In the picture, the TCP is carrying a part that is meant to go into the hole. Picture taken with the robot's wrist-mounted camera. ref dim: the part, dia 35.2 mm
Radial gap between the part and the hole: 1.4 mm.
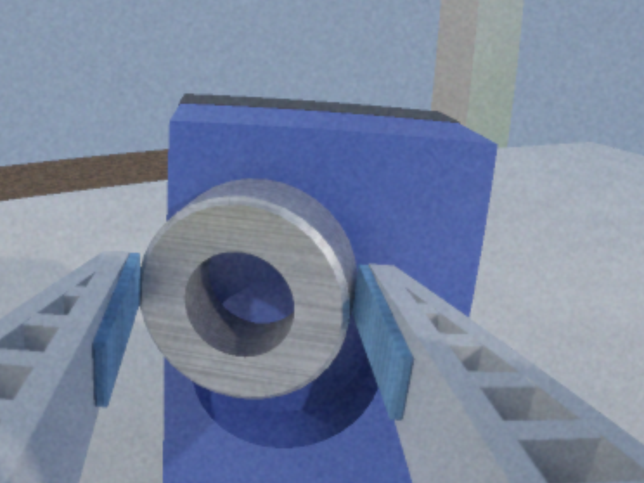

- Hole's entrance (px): (288, 368)
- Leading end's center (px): (258, 276)
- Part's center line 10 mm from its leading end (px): (244, 296)
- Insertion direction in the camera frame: [0.01, -0.35, 0.94]
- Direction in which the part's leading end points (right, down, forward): [0.26, -0.33, 0.91]
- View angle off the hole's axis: 29 degrees
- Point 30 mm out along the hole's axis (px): (300, 459)
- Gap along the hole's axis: 4.5 mm
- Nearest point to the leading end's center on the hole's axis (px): (289, 380)
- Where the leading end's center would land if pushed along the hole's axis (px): (257, 267)
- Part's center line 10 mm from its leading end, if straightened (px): (259, 298)
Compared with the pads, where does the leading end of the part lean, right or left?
Right
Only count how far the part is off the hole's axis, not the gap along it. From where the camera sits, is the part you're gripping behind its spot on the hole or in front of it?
In front
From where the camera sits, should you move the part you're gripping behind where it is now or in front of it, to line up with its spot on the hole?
Behind
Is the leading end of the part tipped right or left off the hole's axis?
Right
